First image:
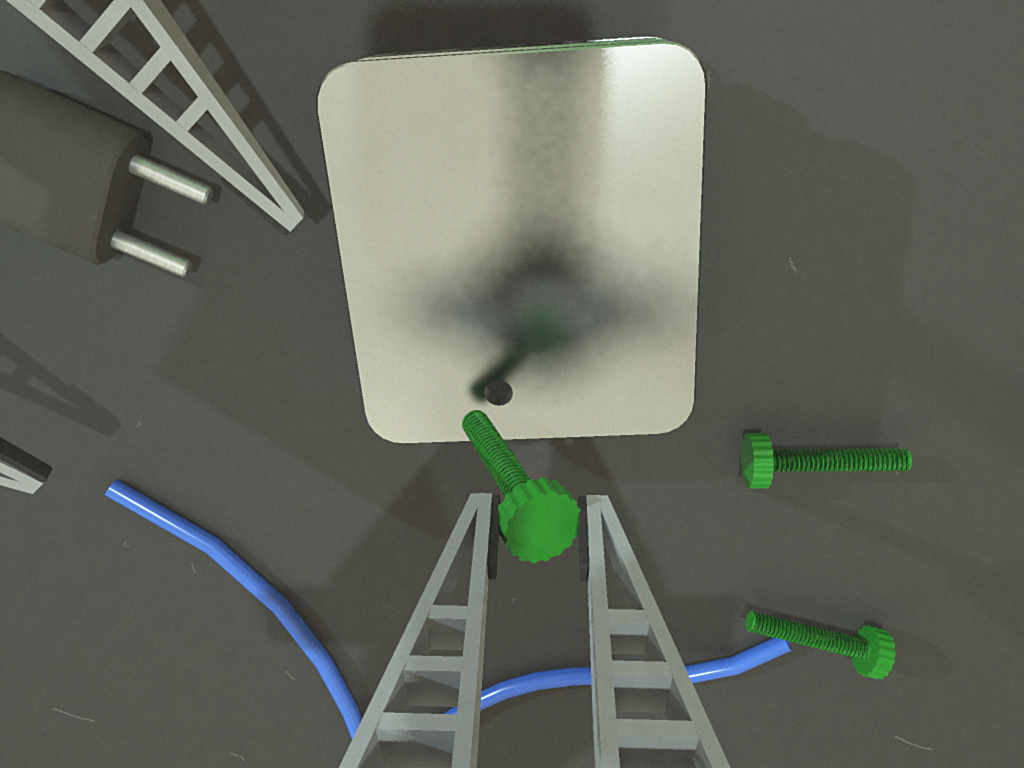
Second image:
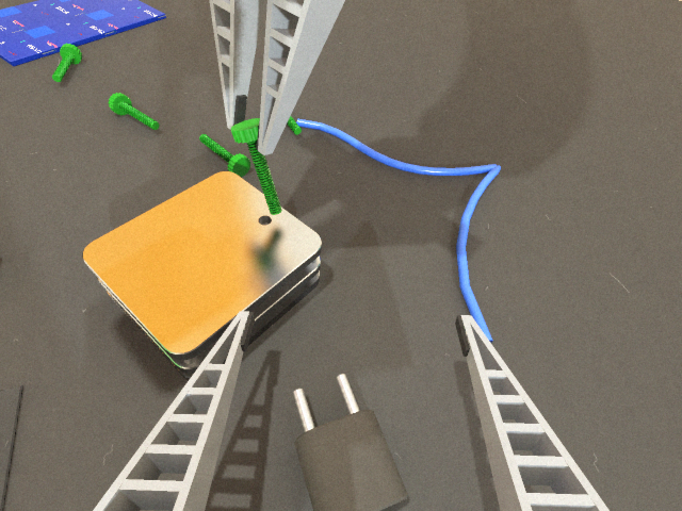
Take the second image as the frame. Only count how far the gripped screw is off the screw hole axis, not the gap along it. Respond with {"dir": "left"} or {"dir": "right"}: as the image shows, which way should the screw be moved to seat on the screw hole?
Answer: {"dir": "left"}
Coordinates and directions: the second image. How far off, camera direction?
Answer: 2 mm too close to the camera.
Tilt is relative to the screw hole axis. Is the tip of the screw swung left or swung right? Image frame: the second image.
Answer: It's swung right.
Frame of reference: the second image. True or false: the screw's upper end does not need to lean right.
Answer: false
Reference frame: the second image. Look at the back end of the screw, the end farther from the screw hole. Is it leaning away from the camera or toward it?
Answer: Away
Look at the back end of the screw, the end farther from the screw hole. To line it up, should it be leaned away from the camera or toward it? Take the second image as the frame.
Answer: Toward it
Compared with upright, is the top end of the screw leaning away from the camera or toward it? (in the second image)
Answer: away
